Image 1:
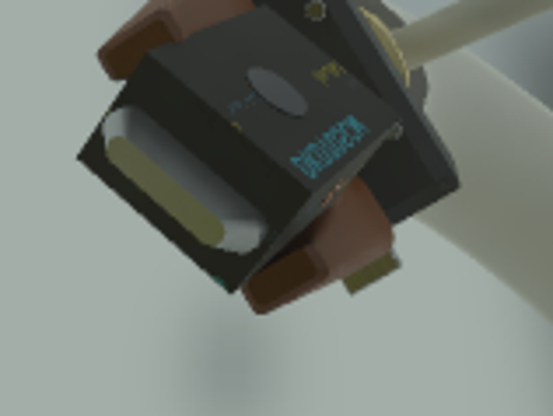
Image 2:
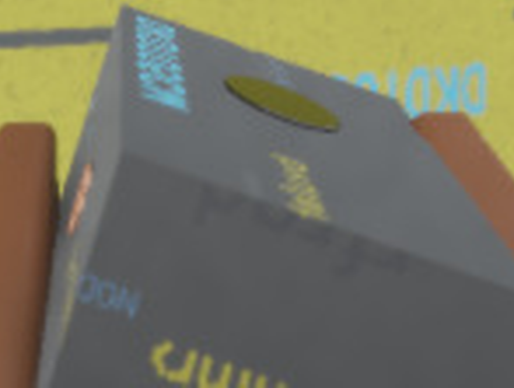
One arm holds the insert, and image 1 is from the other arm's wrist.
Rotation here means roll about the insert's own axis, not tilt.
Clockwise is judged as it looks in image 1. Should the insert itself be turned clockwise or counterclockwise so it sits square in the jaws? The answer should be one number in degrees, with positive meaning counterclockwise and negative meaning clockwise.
-20
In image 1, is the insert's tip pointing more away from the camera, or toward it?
Toward
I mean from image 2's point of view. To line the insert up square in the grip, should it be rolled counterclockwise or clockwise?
Counterclockwise
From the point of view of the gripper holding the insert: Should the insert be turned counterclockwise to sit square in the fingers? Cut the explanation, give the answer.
Yes
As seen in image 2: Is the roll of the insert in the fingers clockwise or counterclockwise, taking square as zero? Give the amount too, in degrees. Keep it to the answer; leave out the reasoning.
Clockwise, 20 degrees
